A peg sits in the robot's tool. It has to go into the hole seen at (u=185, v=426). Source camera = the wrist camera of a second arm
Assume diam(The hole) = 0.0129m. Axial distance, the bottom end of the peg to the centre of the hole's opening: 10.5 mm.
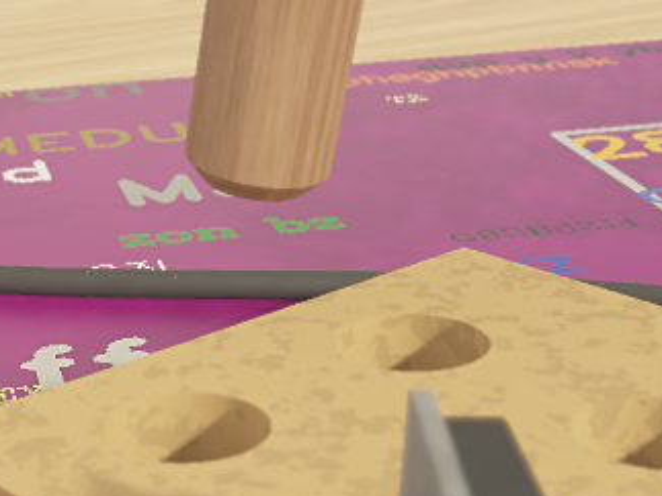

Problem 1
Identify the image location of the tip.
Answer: (253, 182)
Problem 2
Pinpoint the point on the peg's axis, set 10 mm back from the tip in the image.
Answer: (273, 65)
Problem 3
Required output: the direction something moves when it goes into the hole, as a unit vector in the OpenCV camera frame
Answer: [0.04, 0.86, 0.51]
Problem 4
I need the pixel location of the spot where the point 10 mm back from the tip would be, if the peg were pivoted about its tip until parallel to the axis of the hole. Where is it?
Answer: (253, 62)
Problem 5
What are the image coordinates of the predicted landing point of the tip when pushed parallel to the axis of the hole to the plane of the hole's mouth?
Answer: (253, 299)
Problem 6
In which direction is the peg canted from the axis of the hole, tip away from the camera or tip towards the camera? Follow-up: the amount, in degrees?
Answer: 3.0° away
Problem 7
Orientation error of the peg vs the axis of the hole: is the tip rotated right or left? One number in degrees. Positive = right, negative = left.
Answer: -9.2
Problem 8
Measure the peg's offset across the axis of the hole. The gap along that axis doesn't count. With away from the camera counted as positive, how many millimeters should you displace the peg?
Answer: -26.8 mm
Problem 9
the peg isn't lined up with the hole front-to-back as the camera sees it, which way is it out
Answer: back, away from the camera
